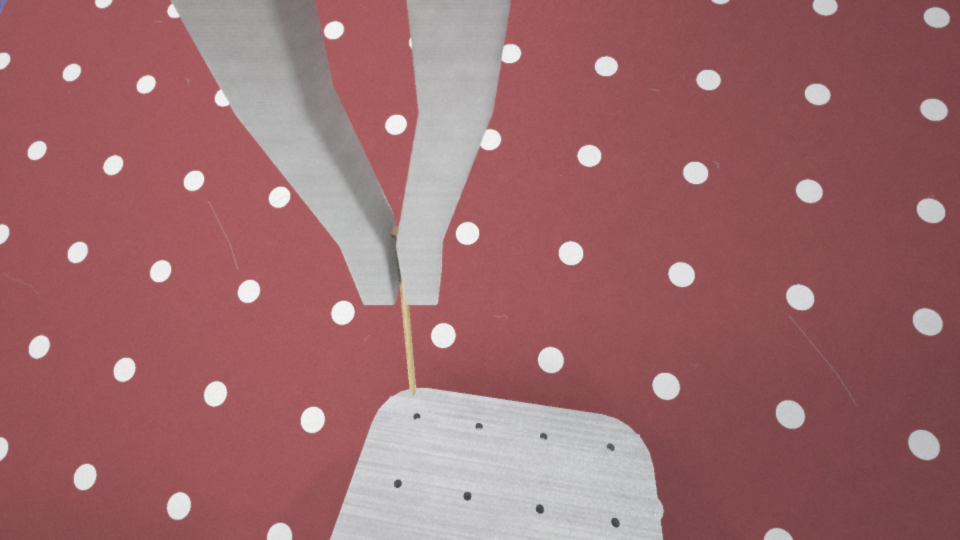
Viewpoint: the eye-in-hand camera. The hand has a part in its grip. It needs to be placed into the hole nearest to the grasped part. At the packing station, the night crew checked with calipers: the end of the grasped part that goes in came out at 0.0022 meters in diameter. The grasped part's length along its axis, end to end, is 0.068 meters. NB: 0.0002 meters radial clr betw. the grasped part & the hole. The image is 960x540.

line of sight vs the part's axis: 38°
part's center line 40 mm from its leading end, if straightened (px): [397, 328]
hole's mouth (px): [416, 416]
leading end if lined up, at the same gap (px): [413, 401]
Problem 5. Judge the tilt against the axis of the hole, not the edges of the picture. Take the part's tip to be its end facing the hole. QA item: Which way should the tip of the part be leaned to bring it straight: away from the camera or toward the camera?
The tip should be leaned 8° away from the camera.
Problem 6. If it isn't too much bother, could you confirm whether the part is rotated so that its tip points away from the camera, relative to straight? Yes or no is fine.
No
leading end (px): [413, 396]
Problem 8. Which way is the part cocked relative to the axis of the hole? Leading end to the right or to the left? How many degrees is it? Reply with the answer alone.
left, 5°
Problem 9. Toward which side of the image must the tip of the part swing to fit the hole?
Right
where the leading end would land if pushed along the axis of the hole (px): [417, 411]
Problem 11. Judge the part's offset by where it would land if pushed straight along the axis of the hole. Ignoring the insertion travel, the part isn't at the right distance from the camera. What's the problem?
It's too far from the camera.
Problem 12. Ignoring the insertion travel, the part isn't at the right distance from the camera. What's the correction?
Bring it closer to the camera.
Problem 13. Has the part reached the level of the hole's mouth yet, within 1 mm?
no
